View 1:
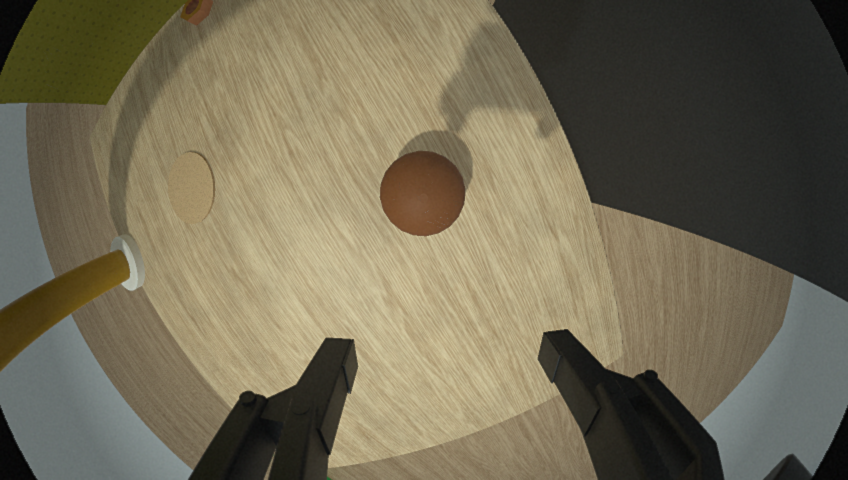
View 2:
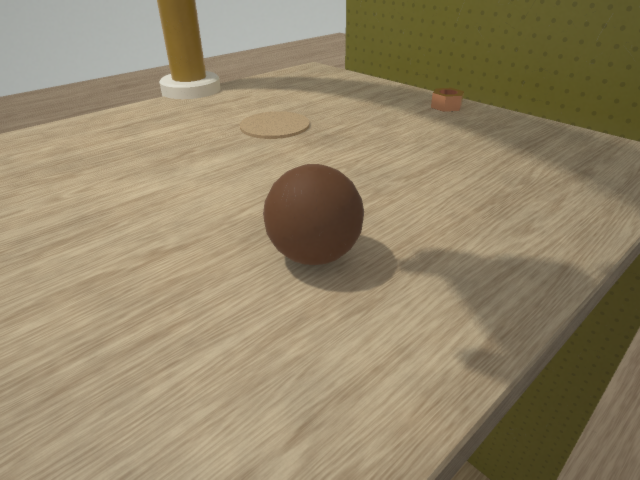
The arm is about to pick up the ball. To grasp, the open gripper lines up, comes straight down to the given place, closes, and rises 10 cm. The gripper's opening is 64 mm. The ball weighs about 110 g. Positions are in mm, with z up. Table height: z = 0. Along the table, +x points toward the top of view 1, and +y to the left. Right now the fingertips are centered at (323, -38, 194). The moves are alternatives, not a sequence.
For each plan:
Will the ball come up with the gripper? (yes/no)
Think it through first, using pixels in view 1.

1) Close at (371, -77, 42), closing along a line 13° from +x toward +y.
Open fingertips: (471, 144) and (487, 219)
Their height above the table: 42 mm
Way in: clear.
Between the pads: nothing. They close 7 mm to the side of it.
Answer: no

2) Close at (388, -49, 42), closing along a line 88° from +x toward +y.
Open fingertips: (405, 159) and (484, 162)
Their height above the table: 42 mm
Way in: a finger hits the ball at (403, 166).
Answer: no
